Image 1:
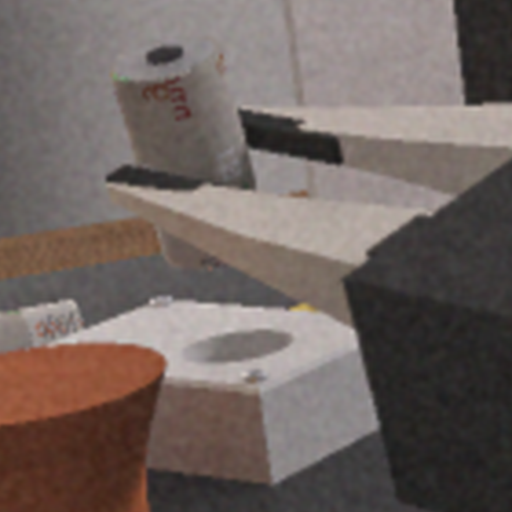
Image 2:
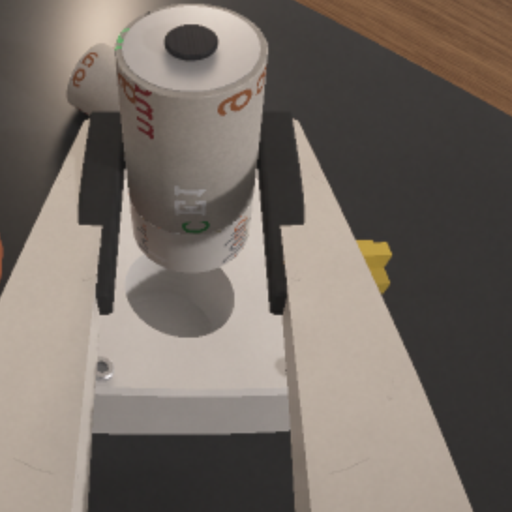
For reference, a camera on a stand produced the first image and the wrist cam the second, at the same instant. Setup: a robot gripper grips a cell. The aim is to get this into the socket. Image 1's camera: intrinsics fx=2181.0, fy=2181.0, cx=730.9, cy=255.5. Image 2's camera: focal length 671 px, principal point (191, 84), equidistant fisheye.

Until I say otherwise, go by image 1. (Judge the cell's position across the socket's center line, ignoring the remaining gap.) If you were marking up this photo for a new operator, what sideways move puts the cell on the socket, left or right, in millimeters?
Right, 1 mm

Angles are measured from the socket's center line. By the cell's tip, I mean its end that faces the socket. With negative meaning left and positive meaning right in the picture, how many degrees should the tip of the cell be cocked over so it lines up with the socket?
-7°

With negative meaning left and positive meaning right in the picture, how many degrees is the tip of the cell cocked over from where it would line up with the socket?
7°

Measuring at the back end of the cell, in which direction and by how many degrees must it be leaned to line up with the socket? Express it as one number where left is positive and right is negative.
-7°

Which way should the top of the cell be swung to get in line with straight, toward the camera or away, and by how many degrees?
Away from the camera, 13°

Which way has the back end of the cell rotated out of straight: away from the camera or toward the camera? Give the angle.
Toward the camera, 13°

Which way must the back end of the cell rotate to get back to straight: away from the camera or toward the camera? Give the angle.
Away from the camera, 13°

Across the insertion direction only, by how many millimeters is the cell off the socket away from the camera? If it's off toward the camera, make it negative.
-4 mm

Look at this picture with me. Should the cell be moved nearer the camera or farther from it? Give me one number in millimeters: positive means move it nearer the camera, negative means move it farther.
-4 mm

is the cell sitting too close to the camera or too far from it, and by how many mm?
too close to the camera, 4 mm
